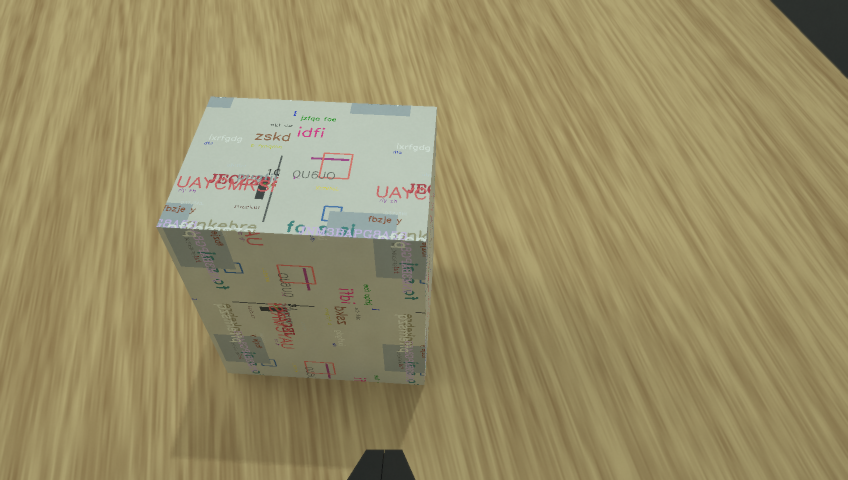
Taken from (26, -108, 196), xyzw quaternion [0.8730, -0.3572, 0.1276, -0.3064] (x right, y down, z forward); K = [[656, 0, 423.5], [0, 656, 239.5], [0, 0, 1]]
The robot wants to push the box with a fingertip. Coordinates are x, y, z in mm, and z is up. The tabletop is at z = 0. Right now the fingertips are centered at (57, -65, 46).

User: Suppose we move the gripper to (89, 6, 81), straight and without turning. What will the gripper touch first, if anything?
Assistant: The box

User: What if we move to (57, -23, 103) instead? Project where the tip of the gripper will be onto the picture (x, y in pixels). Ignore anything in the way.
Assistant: (221, 209)

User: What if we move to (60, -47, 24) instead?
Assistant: (350, 446)
